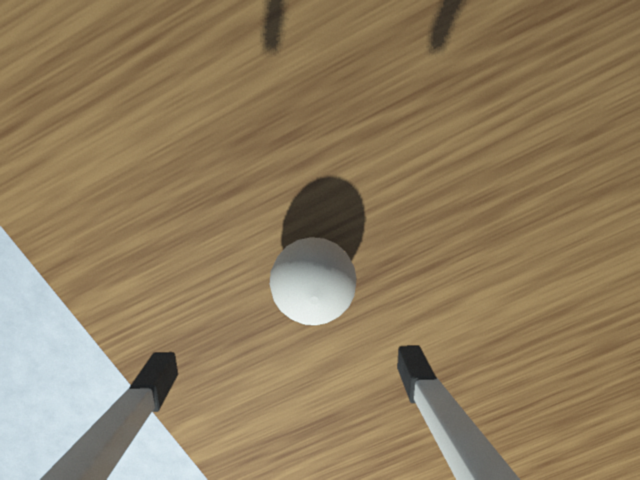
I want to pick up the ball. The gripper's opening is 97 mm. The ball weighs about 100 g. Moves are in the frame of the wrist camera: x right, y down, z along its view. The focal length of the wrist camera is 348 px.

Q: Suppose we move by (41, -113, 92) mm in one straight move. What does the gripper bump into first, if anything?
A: Nothing

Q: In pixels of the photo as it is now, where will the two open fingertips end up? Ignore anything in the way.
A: (289, 155) and (425, 154)

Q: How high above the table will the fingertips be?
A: 38 mm

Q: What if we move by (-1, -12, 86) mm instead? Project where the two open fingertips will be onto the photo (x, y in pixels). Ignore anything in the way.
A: (227, 301) and (368, 297)

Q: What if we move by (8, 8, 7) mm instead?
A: (201, 375) and (412, 368)

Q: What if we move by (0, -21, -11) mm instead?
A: (166, 321) and (402, 315)

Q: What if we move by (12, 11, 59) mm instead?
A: (237, 347) and (396, 343)
